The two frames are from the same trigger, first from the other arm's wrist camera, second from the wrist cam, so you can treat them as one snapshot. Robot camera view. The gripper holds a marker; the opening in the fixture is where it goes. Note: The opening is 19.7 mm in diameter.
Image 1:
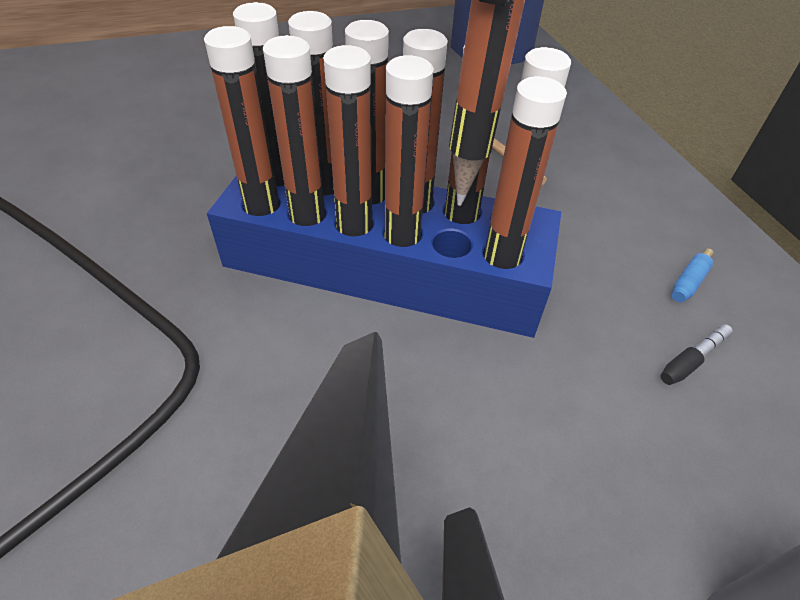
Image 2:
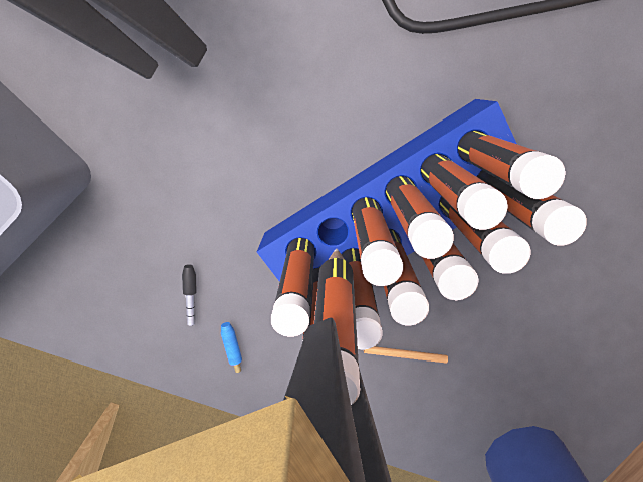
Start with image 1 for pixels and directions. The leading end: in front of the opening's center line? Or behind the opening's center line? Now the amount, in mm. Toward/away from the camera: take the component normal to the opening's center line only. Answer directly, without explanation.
4.1 mm behind
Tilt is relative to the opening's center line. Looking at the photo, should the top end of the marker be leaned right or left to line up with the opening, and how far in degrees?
Left, 2°
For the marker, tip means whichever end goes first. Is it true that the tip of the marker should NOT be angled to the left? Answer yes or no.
yes
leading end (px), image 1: [459, 204]
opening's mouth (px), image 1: [452, 242]
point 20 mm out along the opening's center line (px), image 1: [456, 211]
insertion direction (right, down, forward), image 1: [-0.04, 0.65, 0.76]
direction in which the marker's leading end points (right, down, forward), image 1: [-0.08, 0.65, 0.76]
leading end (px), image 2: [336, 250]
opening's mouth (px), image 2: [333, 232]
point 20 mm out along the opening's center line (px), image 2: [333, 243]
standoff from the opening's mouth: 21.4 mm
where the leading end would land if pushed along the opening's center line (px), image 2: [335, 237]
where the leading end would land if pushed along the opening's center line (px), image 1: [454, 237]
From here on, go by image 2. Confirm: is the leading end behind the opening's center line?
yes
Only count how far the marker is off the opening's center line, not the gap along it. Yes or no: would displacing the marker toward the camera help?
Yes
